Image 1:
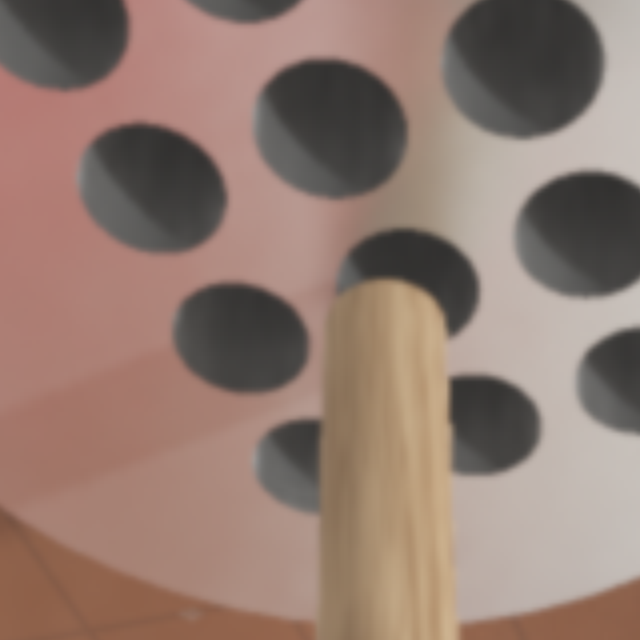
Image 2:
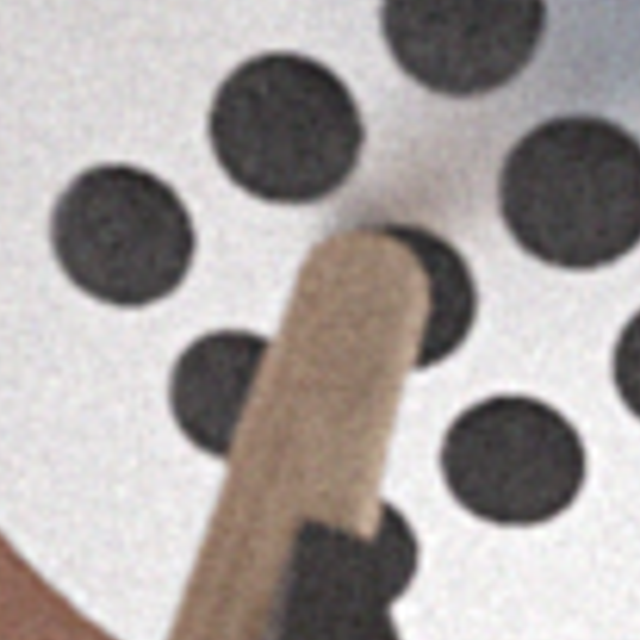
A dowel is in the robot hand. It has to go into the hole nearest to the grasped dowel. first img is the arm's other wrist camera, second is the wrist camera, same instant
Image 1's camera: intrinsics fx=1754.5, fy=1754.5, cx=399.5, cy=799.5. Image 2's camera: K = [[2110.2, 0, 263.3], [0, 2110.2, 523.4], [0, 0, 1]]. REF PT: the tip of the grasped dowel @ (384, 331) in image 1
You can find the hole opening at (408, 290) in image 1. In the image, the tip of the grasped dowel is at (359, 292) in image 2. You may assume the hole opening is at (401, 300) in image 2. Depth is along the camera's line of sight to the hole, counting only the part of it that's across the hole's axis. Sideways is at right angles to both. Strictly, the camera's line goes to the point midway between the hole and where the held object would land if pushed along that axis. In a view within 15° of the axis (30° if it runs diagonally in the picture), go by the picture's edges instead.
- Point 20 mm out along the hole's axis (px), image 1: (390, 436)
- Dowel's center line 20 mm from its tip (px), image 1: (385, 477)
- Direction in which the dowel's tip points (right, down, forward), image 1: [-0.01, -0.80, 0.60]
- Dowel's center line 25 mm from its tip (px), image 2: (317, 433)
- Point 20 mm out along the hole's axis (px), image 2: (365, 389)
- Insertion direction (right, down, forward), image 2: [0.20, -0.44, 0.88]
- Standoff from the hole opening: 2 mm
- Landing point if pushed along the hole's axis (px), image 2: (364, 282)
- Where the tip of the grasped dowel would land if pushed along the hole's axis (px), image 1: (386, 314)
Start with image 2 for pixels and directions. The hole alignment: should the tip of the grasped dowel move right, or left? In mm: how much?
4 mm right
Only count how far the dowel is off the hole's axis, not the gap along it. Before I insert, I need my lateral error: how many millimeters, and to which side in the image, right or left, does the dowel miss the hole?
4 mm, left
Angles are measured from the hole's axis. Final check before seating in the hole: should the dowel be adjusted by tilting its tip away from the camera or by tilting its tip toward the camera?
It should be adjusted by tilting its tip 3.9° away from the camera.
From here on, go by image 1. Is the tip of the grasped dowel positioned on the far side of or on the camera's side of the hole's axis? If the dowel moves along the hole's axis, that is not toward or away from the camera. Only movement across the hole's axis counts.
Far side
